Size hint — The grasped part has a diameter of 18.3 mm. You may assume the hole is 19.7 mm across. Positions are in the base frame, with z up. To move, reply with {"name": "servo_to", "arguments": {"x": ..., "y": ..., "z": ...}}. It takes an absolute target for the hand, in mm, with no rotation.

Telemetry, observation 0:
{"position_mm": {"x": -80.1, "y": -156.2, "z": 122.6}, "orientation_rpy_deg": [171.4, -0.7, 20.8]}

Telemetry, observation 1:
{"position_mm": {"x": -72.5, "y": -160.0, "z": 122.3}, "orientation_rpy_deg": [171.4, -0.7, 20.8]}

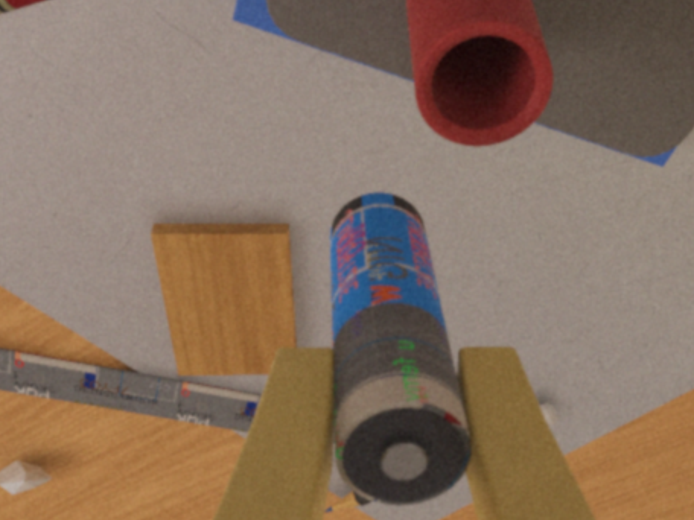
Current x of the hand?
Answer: -72.5

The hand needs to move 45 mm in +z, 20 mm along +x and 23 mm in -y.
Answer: {"name": "servo_to", "arguments": {"x": -52.5, "y": -183.0, "z": 167.3}}

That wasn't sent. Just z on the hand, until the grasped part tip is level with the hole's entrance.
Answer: {"name": "servo_to", "arguments": {"x": -72.5, "y": -160.0, "z": 104.9}}
